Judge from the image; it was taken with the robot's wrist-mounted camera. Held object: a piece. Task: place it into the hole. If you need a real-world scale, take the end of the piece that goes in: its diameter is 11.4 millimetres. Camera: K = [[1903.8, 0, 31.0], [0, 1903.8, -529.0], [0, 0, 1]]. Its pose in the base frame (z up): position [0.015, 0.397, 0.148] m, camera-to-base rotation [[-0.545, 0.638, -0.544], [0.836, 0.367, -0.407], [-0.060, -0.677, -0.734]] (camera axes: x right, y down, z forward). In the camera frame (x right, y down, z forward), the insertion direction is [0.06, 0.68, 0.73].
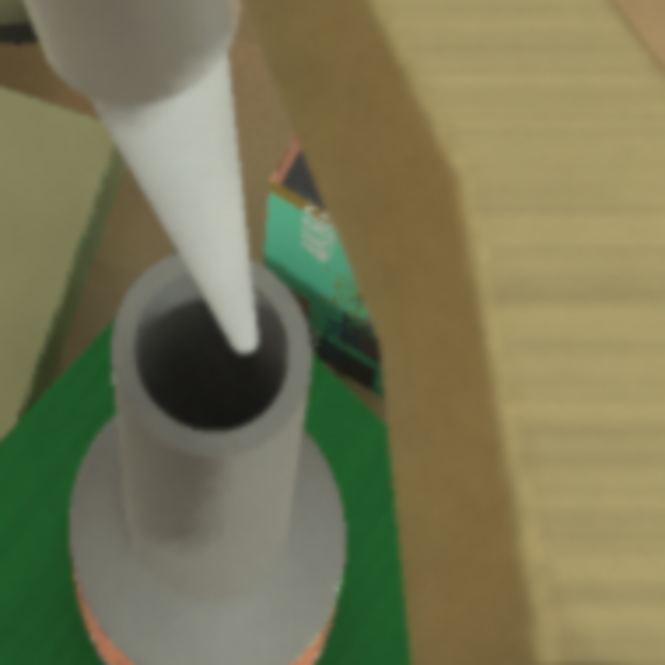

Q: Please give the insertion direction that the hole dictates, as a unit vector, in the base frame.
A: [0.00, 0.00, -1.00]
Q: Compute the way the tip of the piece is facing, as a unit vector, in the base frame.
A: [-0.01, 0.18, -0.98]
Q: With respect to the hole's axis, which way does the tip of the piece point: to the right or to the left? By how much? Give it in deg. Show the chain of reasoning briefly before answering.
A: Tip at [244, 339]
30 mm back along its center line: [189, 168]
If it were straight, that would be at [253, 200]
The difference has a component of 65.6 px to the left
At about 13.44 px/mm, that's 65.6 / 13.44 = 4.9 mm
Its tail end leans asin(4.9 / 30) = 9° that way, so its tip points to the right
=> right, 9°
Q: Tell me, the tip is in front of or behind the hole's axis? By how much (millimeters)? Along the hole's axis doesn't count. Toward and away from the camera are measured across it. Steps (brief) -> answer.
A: Tip at [244, 339], hole at [211, 349]
Gap along the axis ≈ 8.4 mm
Pushed straight in, it lands at [242, 371]
Its miss has a component of 19.0 px toward the viewer
Scale that way ≈ 11.71 px/mm
Offset = 19.0 / 11.71 = 1.6 mm
=> in front, 1.6 mm
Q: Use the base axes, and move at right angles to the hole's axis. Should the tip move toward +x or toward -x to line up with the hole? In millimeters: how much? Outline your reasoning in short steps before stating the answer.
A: Move to the right ≈ -2.8 mm, along [-0.45, 0.90, 0.00]
Move away from the viewer ≈ 1.6 mm, along [-0.90, -0.45, 0.00]
x: -2.8 × -0.45 + 1.6 × -0.9 = -0.2 mm
=> -x, 0.2 mm
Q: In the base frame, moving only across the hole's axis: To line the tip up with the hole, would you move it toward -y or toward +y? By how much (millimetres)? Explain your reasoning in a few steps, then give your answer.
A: Move to the right ≈ -2.8 mm, along [-0.45, 0.90, 0.00]
Move away from the viewer ≈ 1.6 mm, along [-0.90, -0.45, 0.00]
y: -2.8 × 0.9 + 1.6 × -0.45 = -3.2 mm
=> -y, 3.2 mm
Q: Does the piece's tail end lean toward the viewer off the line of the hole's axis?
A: no
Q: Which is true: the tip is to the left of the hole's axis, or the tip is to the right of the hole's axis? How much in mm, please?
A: right, 2.8 mm
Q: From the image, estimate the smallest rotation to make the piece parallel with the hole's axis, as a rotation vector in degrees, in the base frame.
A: [-10, 0, 0]
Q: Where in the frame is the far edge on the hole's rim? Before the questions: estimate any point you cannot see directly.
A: [215, 270]
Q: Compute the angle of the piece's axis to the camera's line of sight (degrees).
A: 24°
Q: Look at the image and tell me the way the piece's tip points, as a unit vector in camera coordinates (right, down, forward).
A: [0.21, 0.73, 0.65]
